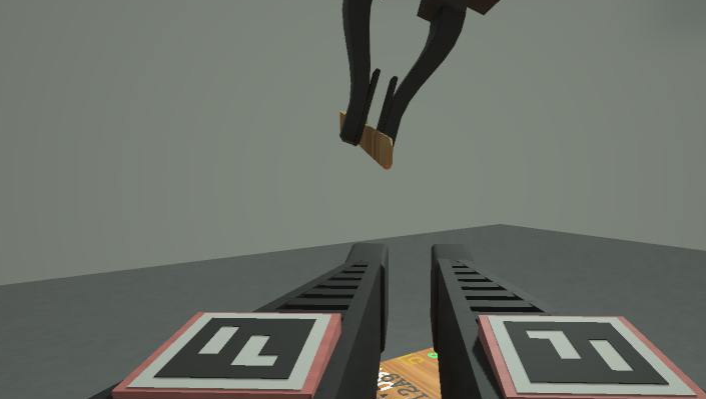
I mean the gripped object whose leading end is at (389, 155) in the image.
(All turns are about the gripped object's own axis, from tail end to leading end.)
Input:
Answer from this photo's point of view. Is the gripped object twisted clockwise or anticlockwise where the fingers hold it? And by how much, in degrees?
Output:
21° anticlockwise
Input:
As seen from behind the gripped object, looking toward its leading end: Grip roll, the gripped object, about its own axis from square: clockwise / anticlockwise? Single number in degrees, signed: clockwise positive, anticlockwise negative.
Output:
21
